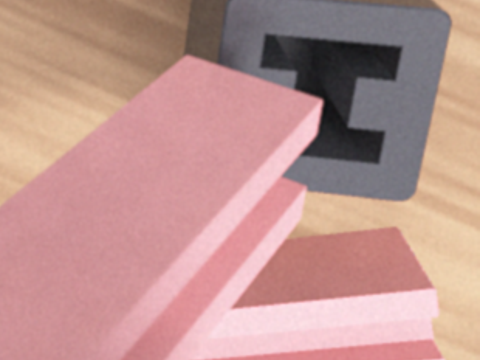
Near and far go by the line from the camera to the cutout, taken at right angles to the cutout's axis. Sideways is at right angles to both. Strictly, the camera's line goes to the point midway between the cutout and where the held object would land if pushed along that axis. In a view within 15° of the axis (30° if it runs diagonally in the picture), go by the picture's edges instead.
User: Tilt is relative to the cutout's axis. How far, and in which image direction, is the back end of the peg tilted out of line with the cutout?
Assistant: 30° to the left
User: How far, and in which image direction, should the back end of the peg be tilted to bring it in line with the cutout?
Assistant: 30° to the right
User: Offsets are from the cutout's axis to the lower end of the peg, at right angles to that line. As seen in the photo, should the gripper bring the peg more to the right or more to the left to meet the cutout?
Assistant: It should bring it more to the right.
